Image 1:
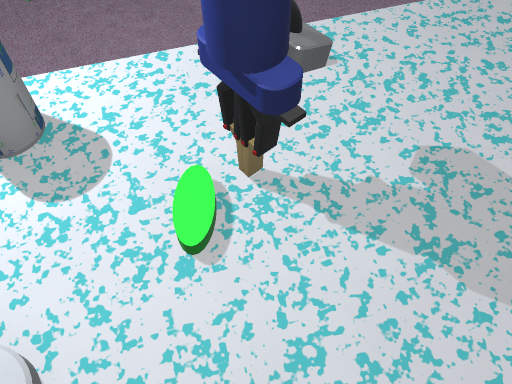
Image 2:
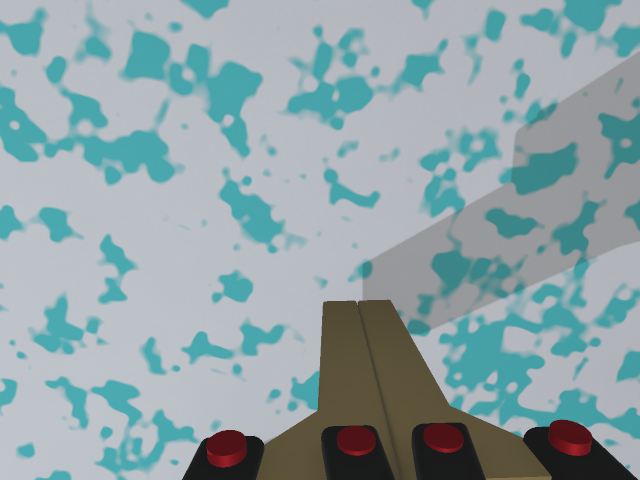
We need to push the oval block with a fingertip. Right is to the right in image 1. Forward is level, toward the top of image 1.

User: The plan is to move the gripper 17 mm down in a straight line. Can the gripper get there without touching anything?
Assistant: No.
